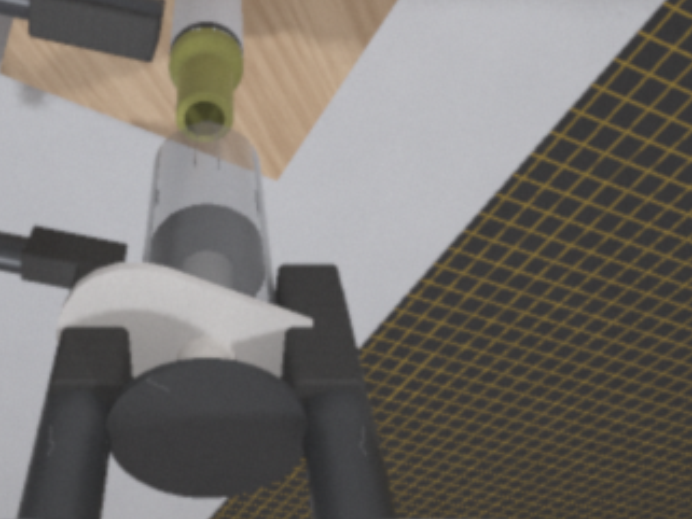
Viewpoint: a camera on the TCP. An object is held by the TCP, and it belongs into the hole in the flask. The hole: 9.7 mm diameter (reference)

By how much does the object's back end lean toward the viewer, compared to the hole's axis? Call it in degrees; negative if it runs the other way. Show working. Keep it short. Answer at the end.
Leading end at (206, 129)
50 mm back along its center line: (206, 257)
If it were straight, that would be at (202, 284)
The difference has a component of 25.1 px toward the viewer
At about 3.92 px/mm, that's 25.1 / 3.92 = 6.4 mm
Its back end leans asin(6.4 / 50) = 7° that way, so its leading end points away from the viewer
=> 7
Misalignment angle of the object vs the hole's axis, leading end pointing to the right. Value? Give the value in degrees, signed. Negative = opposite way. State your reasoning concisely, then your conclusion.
Leading end at (206, 129)
50 mm back along its center line: (206, 257)
If it were straight, that would be at (202, 284)
The difference has a component of 3.3 px to the right
At about 5.53 px/mm, that's 3.3 / 5.53 = 0.6 mm
Its back end leans asin(0.6 / 50) = 1° that way, so its leading end points to the left
=> -1
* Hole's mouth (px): (204, 118)
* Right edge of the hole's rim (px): (224, 119)
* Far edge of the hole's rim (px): (204, 136)
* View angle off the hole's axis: 33°
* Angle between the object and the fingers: 0°
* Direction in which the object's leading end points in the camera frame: [0.00, -0.62, 0.78]
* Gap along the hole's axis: 4.1 mm
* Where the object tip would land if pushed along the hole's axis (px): (207, 119)
